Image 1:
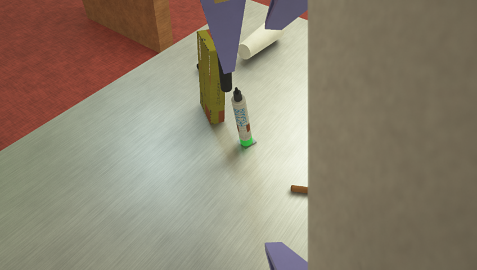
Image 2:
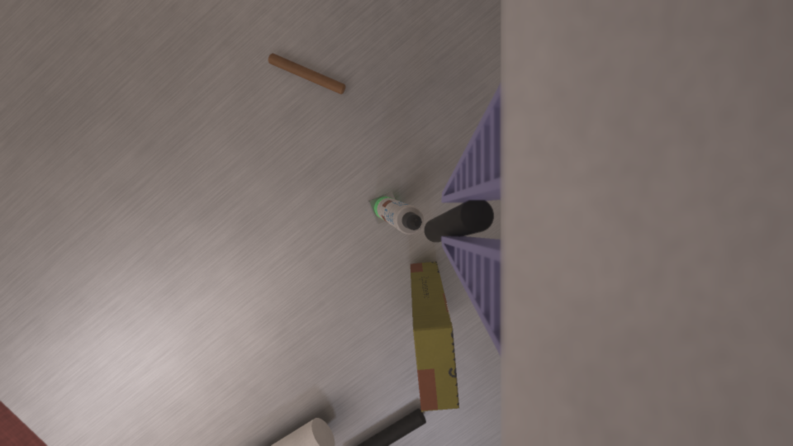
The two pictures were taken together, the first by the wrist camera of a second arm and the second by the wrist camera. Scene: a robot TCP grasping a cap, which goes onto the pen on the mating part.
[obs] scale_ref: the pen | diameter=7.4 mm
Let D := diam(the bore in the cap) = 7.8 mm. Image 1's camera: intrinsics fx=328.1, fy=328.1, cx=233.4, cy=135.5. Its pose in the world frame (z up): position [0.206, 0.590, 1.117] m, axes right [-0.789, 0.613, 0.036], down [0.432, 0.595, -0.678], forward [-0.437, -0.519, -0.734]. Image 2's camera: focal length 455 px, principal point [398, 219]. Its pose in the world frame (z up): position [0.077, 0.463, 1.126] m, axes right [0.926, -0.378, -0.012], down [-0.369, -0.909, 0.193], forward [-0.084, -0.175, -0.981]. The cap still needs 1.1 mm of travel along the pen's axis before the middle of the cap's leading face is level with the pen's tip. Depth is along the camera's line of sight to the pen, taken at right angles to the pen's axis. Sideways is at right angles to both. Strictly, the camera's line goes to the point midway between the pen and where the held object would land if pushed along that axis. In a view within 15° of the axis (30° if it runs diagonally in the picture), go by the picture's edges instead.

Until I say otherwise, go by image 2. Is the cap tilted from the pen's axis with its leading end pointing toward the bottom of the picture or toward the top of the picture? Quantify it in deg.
Down, 9.0°
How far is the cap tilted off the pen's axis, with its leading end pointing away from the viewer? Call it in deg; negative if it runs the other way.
8.8
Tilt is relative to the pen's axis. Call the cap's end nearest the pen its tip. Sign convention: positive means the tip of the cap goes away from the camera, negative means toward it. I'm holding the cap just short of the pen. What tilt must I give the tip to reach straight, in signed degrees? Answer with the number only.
-8.8
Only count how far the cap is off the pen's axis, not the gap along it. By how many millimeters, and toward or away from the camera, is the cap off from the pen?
8.0 mm away from the camera.
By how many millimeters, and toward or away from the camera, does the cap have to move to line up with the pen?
8.0 mm toward the camera.
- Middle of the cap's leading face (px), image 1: [226, 87]
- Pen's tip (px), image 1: [236, 88]
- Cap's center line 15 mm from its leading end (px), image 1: [225, 77]
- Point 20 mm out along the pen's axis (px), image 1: [232, 70]
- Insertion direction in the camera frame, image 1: [0.14, 0.57, 0.81]
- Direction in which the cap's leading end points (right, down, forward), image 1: [0.02, 0.41, 0.91]
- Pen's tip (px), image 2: [417, 223]
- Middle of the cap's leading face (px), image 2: [435, 230]
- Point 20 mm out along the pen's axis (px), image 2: [429, 230]
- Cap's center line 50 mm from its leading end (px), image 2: [469, 217]
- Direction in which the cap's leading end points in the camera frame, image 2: [-0.12, 0.10, 0.99]
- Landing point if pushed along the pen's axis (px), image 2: [435, 230]
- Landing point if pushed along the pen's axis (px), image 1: [226, 88]
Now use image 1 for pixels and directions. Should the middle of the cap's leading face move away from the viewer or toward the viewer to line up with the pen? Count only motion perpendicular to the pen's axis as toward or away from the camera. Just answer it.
Toward
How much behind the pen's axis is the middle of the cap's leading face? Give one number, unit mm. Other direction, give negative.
1.9
